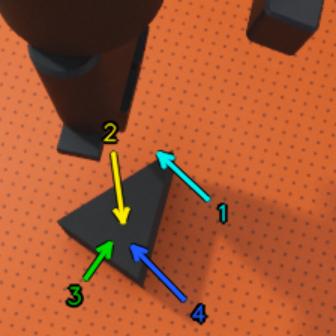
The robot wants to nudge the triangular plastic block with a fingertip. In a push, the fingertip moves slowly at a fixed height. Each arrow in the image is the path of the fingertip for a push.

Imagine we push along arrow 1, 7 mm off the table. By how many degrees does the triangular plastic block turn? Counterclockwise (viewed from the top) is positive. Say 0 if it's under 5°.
24
